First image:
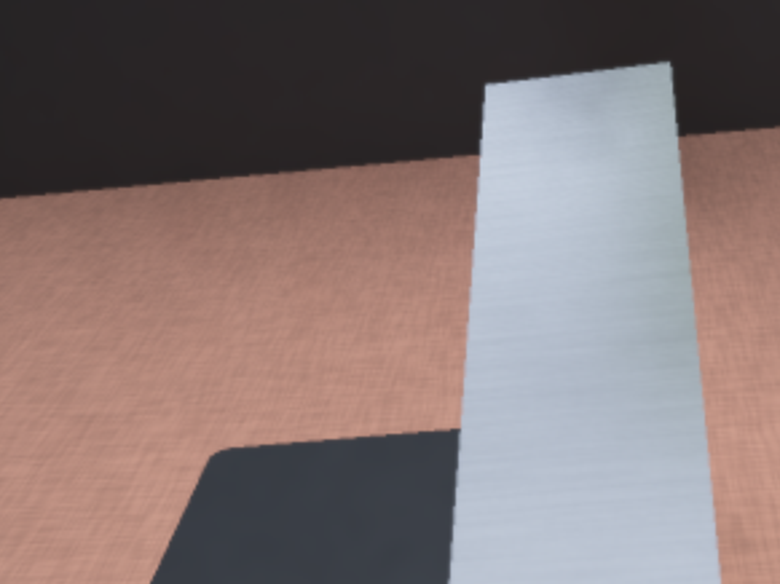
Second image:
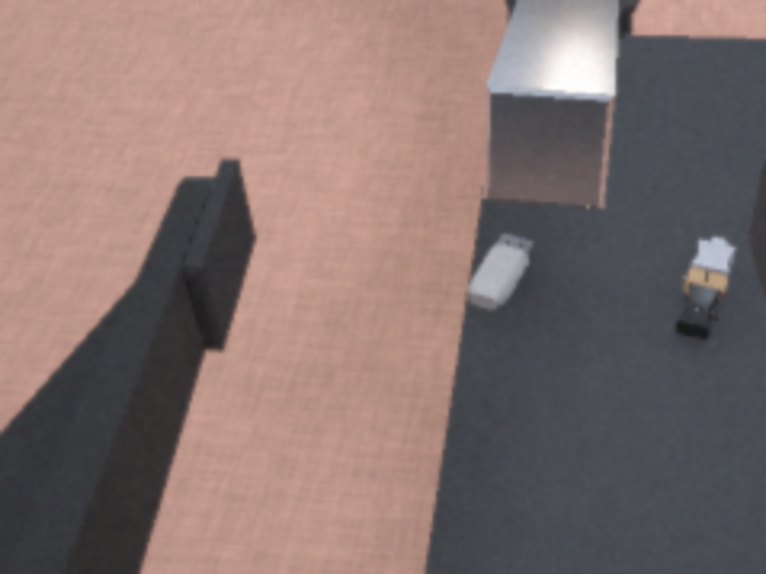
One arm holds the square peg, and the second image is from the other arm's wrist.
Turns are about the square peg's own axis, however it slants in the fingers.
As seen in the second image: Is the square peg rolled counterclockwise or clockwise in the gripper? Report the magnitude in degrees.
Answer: Clockwise, 6°
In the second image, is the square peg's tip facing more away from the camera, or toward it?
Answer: Toward
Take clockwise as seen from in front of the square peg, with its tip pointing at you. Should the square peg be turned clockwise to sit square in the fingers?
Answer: No
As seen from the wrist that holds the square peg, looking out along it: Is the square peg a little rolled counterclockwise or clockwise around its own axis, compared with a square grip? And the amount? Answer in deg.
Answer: Counterclockwise, 6°
